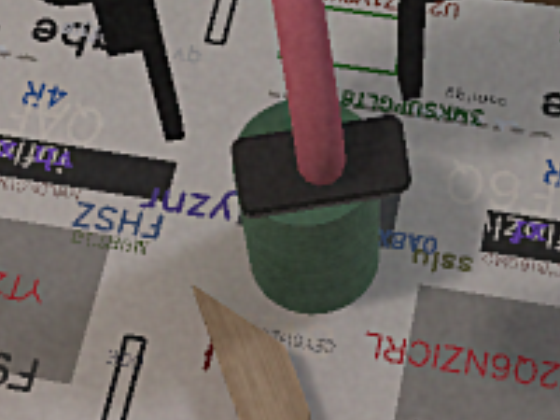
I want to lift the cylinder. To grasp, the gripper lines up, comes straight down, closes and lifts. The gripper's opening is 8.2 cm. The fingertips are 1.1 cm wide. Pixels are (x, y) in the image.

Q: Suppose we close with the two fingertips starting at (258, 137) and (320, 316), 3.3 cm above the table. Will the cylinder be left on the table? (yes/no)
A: no
